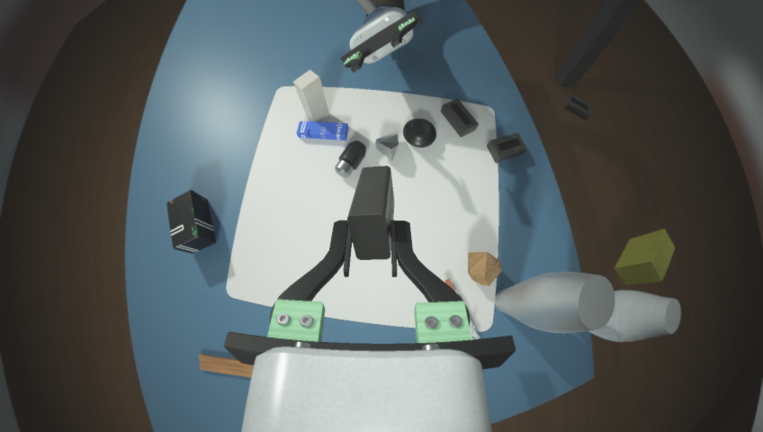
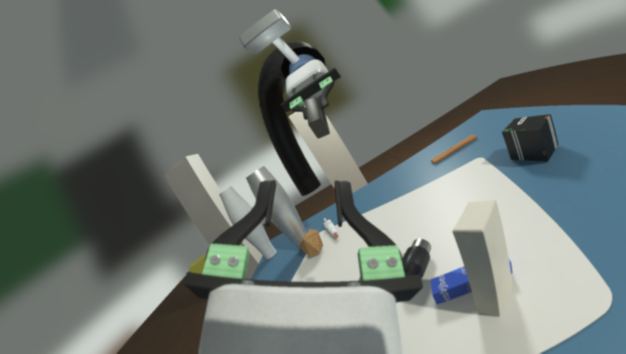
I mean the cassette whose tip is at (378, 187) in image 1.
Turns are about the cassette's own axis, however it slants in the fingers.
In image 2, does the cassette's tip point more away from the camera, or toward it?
toward
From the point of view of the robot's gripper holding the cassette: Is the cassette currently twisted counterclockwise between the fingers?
yes
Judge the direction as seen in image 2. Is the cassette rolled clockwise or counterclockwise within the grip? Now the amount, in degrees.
clockwise, 7 degrees
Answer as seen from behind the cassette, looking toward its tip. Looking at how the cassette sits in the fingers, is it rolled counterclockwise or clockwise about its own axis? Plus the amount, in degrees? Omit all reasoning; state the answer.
counterclockwise, 7 degrees
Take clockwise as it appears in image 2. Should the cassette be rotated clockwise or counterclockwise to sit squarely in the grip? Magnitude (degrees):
counterclockwise, 7 degrees
